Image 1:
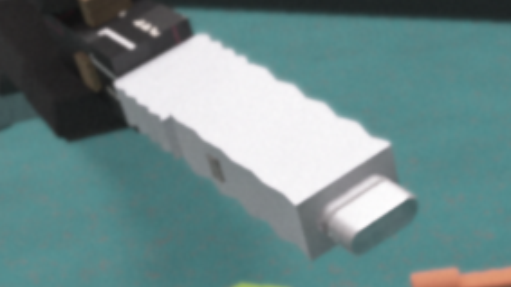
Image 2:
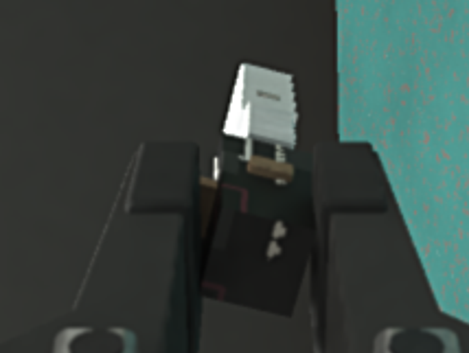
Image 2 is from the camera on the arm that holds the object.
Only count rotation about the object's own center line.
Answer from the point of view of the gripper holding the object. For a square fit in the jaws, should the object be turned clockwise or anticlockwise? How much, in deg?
15° anticlockwise
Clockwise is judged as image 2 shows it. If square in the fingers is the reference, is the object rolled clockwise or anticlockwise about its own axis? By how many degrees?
15° clockwise
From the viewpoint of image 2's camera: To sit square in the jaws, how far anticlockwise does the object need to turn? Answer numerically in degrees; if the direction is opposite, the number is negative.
15
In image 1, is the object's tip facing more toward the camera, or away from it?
toward
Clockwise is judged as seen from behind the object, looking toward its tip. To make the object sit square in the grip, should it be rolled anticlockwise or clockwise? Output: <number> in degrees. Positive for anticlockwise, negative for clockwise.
15
